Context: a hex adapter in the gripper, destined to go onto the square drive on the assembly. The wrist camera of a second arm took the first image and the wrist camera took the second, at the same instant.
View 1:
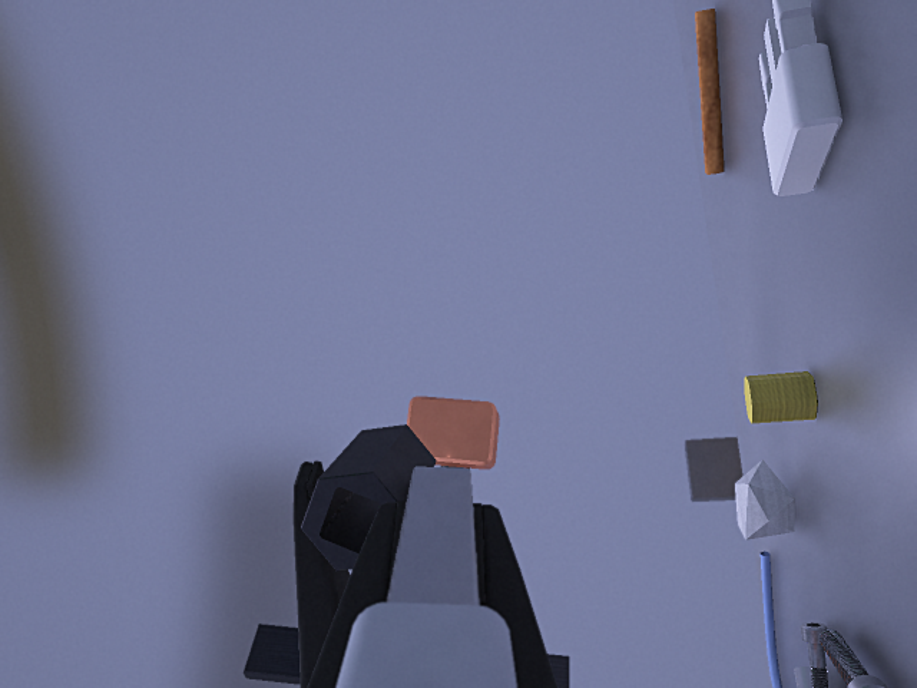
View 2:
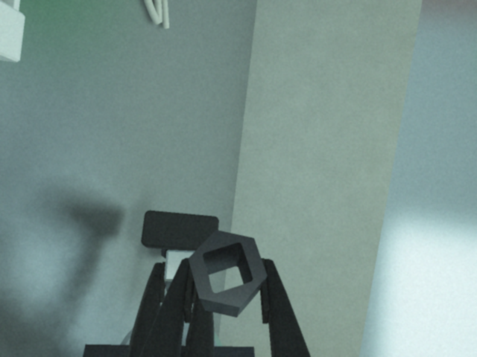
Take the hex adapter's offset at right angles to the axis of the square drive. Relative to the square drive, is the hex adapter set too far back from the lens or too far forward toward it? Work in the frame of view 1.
Too far back from the lens, 11.2 mm.

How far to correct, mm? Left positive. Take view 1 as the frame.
-17.3 mm

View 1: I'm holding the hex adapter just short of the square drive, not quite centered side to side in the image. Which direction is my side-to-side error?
Leftward.

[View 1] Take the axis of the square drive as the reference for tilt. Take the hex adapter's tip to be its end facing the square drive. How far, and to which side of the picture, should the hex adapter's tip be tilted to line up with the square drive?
7° to the right

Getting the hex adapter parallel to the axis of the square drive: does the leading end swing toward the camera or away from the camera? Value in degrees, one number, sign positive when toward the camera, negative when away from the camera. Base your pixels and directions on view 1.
4

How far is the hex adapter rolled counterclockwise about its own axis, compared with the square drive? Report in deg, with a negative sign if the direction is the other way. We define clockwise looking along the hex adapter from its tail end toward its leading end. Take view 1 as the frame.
19
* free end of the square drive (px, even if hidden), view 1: [441, 494]
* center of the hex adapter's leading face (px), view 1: [354, 522]
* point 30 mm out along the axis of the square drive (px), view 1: [443, 456]
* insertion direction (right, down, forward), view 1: [0.01, 0.12, -0.99]
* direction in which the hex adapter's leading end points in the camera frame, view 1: [-0.12, 0.16, -0.98]
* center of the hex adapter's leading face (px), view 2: [227, 286]
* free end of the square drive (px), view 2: [181, 265]
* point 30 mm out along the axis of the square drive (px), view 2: [182, 251]
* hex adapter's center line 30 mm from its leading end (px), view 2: [227, 272]
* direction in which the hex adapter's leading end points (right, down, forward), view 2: [-0.03, 0.41, 0.91]
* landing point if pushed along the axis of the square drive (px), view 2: [226, 286]
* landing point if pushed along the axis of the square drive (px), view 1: [353, 525]

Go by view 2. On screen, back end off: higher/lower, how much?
Higher, 2°
